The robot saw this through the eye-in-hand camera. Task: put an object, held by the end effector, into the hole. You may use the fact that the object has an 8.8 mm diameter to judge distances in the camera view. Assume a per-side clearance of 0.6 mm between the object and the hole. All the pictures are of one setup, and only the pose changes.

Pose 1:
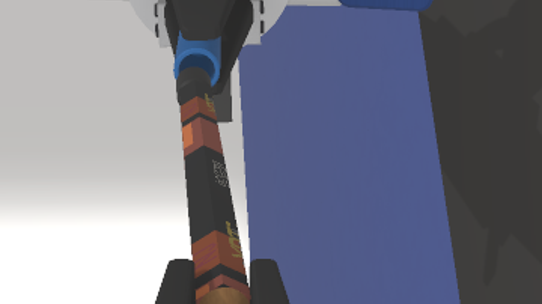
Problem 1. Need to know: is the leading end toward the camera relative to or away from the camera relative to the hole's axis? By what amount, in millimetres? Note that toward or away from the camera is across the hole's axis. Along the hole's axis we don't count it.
2.7 mm toward
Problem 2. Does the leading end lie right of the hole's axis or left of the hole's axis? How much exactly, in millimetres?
0.6 mm left
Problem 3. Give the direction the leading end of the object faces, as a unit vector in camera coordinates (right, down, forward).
[-0.09, -0.22, 0.97]

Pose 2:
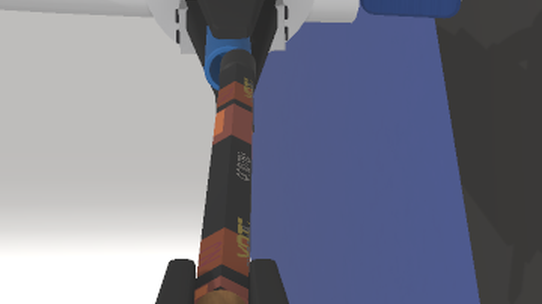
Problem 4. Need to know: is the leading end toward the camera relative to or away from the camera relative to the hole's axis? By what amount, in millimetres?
3.5 mm toward
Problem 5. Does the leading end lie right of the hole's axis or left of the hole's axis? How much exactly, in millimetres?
2.6 mm right
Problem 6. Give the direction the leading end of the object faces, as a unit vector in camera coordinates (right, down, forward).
[0.01, -0.27, 0.96]

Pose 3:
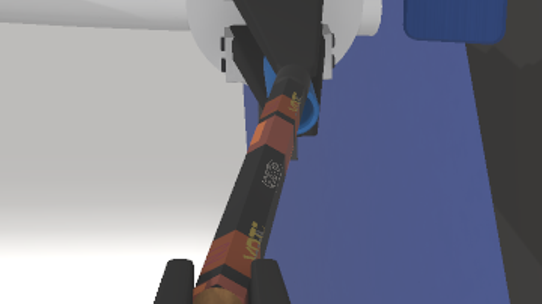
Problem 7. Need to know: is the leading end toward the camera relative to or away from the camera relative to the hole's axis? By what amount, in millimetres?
8.6 mm toward
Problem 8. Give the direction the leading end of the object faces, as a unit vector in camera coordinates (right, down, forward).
[0.14, -0.23, 0.96]

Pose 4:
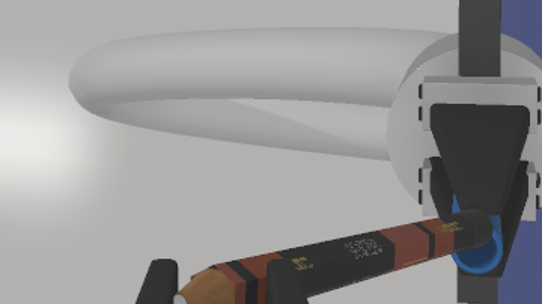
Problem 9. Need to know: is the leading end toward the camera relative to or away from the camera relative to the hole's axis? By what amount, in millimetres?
6.6 mm toward
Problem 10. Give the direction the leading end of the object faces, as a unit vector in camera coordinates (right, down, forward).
[0.52, 0.09, 0.85]

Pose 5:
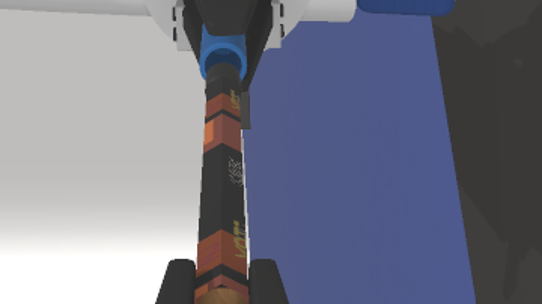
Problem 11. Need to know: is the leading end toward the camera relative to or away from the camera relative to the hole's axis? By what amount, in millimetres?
0.0 mm
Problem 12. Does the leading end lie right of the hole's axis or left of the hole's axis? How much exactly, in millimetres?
0.0 mm
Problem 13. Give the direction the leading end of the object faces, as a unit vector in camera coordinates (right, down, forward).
[-0.02, -0.23, 0.97]

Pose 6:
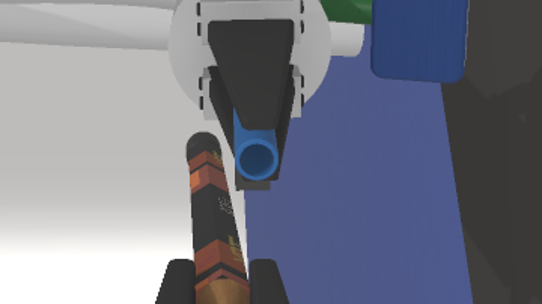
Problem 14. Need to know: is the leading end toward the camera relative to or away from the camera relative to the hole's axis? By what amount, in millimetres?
14.7 mm toward
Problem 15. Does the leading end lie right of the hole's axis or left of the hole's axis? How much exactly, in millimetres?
14.4 mm left
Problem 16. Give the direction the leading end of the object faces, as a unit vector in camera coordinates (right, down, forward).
[-0.07, -0.07, 1.00]

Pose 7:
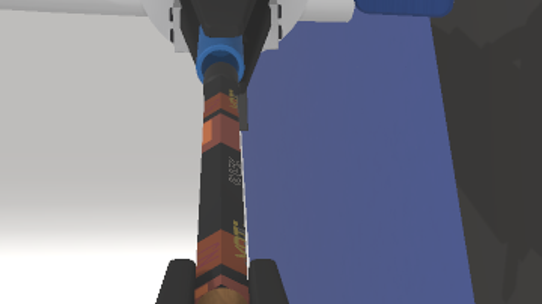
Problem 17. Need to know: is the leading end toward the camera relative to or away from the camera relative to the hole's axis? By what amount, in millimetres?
0.1 mm toward
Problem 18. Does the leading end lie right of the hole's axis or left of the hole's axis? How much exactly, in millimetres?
0.3 mm right
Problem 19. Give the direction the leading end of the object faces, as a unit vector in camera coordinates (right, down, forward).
[-0.03, -0.24, 0.97]

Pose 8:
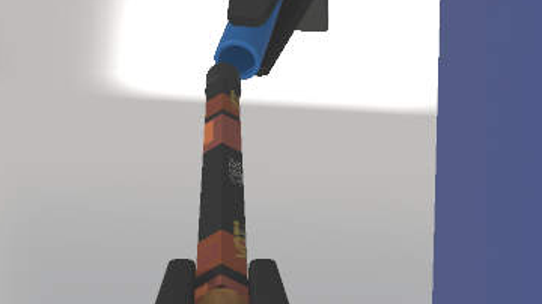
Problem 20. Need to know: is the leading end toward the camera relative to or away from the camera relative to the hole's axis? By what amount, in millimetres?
2.8 mm toward
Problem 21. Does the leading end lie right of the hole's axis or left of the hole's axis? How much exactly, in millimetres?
1.7 mm left
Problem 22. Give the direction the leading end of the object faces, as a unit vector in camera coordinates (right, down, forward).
[-0.02, -0.23, 0.97]
